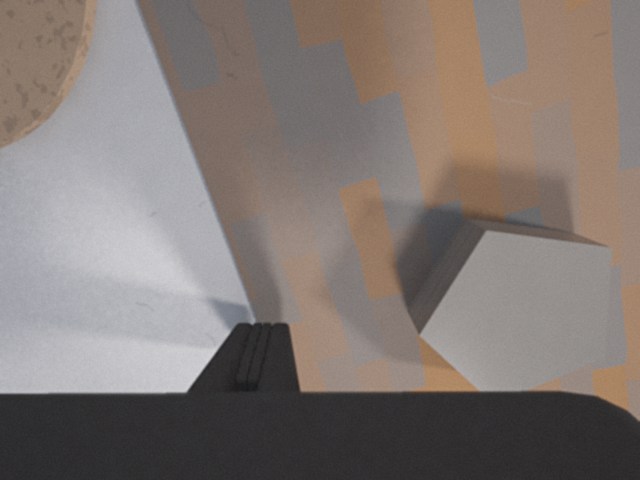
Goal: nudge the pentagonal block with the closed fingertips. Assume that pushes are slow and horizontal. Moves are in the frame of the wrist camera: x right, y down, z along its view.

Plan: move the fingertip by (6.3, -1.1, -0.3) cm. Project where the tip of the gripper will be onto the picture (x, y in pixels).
(480, 307)

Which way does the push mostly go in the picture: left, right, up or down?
right

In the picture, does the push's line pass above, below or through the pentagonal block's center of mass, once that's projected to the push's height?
Through it

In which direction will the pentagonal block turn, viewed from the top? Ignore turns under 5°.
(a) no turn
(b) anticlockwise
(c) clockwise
a

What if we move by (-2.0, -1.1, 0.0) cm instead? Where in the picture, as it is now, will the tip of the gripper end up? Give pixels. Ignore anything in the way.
(195, 307)

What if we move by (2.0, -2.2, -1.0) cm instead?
(332, 271)
